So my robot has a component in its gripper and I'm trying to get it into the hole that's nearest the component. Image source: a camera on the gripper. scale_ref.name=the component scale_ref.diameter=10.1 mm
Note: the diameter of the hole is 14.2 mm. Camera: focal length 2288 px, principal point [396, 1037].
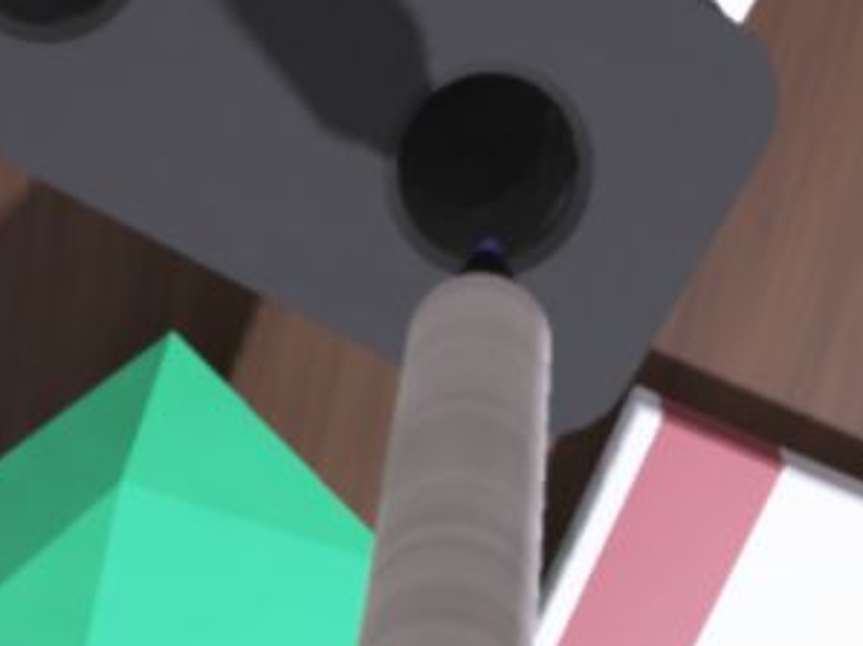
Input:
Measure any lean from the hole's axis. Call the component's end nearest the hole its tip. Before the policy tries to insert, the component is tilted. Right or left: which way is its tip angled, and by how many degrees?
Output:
Right, 7.3 degrees

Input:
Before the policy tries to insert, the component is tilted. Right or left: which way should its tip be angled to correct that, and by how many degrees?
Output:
Left, 7.3 degrees

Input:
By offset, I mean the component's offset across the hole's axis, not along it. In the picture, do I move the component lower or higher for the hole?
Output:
Move it higher in the picture.

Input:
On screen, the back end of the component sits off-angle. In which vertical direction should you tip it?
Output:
Up

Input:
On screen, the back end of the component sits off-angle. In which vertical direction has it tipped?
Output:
Down

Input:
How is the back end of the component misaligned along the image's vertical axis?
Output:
Tilted down
